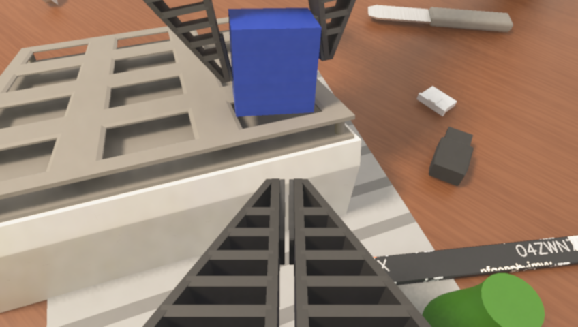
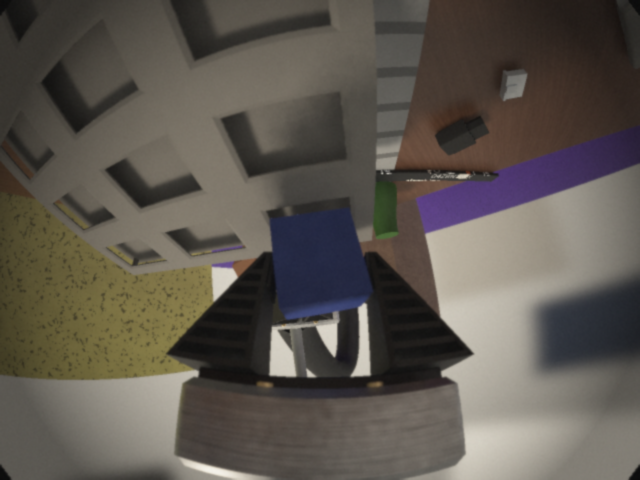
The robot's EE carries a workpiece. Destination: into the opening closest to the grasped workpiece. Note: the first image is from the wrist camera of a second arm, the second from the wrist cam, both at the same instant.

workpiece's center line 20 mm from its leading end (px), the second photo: [317, 263]
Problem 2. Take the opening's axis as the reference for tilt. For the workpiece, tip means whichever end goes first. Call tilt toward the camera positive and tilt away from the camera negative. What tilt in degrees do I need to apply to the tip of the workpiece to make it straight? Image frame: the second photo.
-4°
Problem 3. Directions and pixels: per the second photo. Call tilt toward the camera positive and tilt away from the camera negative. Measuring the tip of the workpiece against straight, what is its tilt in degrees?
+4°
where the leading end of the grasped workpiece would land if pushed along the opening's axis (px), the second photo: [309, 223]
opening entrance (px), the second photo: [312, 223]
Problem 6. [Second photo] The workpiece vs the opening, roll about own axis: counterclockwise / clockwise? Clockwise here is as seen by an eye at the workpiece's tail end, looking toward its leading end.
clockwise
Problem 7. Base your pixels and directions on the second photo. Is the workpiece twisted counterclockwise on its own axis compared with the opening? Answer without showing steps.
no
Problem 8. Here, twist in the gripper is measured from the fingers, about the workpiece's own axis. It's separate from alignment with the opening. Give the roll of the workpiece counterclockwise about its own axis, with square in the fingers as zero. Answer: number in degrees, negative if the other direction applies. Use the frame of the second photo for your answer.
-1
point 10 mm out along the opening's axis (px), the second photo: [313, 239]
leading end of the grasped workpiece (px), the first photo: [271, 100]
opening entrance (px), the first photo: [274, 105]
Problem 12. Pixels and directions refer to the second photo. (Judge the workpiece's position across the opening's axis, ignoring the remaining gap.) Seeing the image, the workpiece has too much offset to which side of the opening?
The left
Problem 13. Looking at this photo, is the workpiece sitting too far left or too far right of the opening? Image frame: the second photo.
It's sitting too far left.
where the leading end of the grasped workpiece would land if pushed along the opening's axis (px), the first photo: [272, 105]
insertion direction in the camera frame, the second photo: [-0.09, -0.84, 0.53]
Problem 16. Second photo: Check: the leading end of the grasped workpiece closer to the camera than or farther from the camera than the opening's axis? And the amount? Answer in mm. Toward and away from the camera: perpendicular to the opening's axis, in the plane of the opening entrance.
0.1 mm closer
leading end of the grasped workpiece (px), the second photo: [310, 227]
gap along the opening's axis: 2.8 mm
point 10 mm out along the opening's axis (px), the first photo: [272, 87]
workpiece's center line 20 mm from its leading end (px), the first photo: [272, 63]
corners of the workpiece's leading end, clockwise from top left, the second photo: [269, 218], [349, 207], [343, 235], [277, 245]
